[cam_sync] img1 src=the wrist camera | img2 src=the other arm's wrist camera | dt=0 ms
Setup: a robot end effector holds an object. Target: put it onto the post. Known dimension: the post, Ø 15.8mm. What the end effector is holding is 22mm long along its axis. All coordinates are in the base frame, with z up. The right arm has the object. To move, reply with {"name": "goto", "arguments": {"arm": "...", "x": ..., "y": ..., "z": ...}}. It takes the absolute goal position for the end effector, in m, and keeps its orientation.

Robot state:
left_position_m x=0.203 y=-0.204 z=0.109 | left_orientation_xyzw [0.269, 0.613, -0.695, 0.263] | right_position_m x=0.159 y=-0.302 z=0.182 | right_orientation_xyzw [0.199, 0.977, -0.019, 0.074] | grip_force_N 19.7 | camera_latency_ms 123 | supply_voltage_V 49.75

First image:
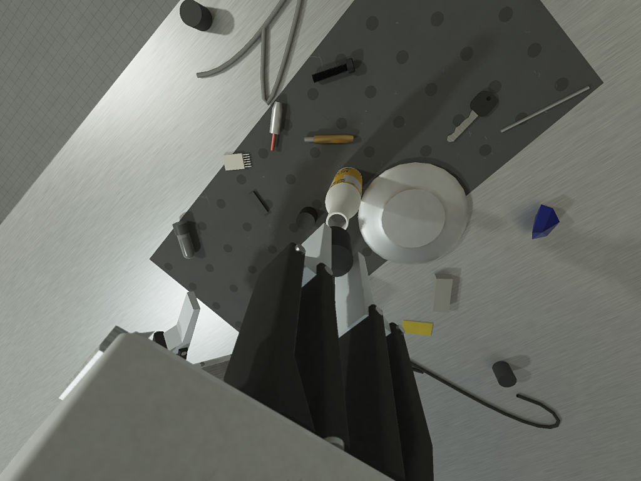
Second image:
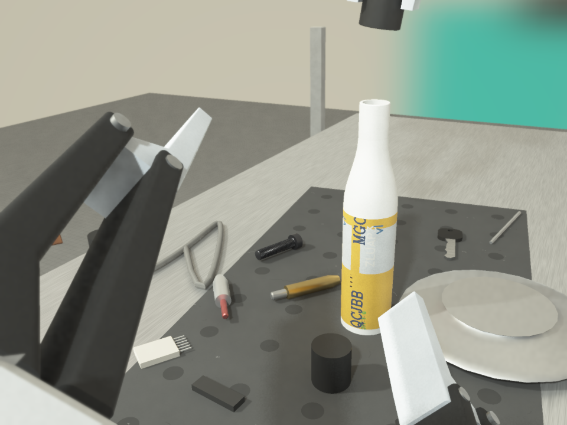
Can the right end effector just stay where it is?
{"name": "goto", "arguments": {"arm": "right", "x": 0.159, "y": -0.302, "z": 0.182}}

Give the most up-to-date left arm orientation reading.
[0.269, 0.613, -0.695, 0.263]
